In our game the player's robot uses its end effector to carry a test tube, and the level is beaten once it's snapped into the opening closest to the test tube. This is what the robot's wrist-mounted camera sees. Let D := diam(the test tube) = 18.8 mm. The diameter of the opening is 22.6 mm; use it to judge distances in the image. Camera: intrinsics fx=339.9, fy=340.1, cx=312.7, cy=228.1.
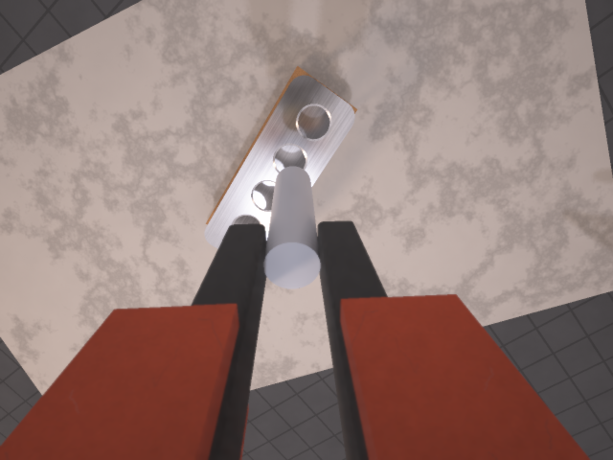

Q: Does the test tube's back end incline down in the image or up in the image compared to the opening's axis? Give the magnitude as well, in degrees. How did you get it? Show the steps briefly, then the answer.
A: Tip at (293, 182)
50 mm back along its center line: (292, 228)
If it were straight, that would be at (293, 213)
The difference has a component of 14.8 px down in the image
At about 2.37 px/mm, that's 14.8 / 2.37 = 6.2 mm
Its back end leans asin(6.2 / 50) = 7° that way, so its tip points up in the image
So: down, 7°
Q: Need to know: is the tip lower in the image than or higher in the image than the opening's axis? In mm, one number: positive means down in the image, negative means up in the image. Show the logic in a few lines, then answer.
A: Tip at (293, 182), opening at (290, 160)
Gap along the axis ≈ 73.6 mm
Pushed straight in, it lands at (293, 158)
Its miss has a component of 2.8 px up in the image
Scale that way ≈ 1.38 px/mm
Offset = 2.8 / 1.38 = 2.0 mm
So: -2.0
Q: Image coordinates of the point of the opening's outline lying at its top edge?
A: (289, 145)
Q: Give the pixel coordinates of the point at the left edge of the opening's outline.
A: (274, 161)
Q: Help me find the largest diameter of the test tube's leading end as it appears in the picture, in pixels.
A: 32 px
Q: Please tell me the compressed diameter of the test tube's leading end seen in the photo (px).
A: 30 px
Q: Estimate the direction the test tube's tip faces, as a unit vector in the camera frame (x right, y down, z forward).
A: [-0.05, -0.48, 0.87]
